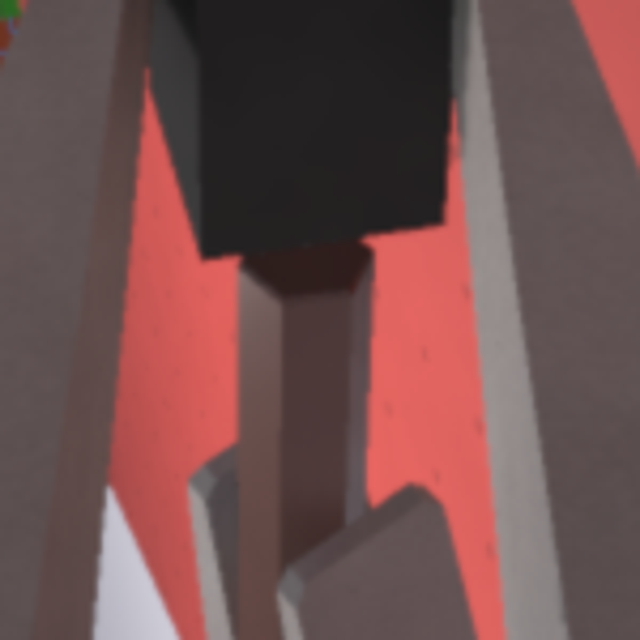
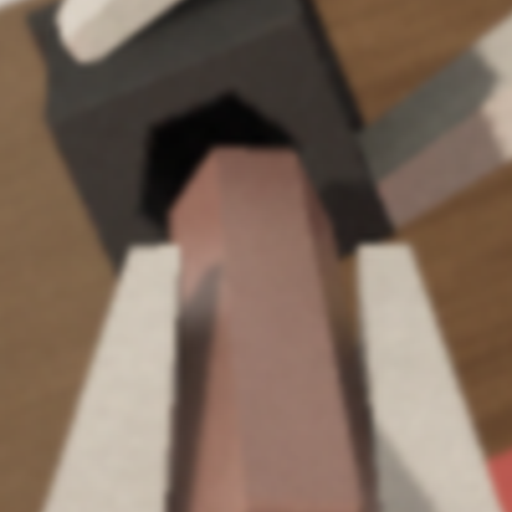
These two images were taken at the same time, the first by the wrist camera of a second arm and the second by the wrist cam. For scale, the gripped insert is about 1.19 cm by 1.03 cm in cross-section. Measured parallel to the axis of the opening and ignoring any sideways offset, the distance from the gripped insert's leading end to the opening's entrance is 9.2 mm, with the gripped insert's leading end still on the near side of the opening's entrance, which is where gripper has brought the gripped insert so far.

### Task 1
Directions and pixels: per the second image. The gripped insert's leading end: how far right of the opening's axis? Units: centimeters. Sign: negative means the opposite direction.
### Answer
0.15

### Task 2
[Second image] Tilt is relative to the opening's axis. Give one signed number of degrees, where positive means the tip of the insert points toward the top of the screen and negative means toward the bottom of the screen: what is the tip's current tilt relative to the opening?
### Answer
2

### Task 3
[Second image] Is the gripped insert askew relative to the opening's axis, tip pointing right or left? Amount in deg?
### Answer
right, 2°

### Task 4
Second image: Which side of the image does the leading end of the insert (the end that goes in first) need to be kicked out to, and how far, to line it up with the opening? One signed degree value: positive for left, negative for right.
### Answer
2°
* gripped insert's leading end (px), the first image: x=306, y=254
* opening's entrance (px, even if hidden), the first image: x=292, y=161
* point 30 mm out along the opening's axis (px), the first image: x=288, y=425
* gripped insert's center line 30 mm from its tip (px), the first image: x=302, y=495
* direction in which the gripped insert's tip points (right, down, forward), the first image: [0.01, -0.81, -0.58]
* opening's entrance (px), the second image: x=223, y=180
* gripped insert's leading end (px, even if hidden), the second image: x=250, y=215
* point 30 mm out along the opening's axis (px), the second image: x=247, y=287
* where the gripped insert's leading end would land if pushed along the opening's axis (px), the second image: x=243, y=185
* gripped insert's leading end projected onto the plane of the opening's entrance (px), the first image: x=307, y=169

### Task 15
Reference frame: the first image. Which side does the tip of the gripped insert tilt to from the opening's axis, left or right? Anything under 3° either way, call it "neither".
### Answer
neither
